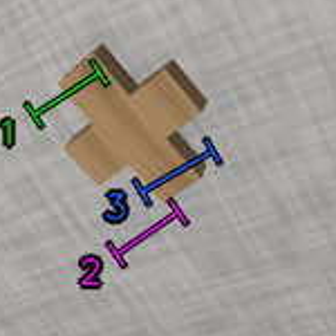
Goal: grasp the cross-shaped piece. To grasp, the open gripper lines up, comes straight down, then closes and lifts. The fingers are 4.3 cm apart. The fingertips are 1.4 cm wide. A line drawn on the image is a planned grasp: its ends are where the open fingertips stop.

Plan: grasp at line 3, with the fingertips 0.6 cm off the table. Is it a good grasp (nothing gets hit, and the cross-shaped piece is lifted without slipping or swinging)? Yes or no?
Yes
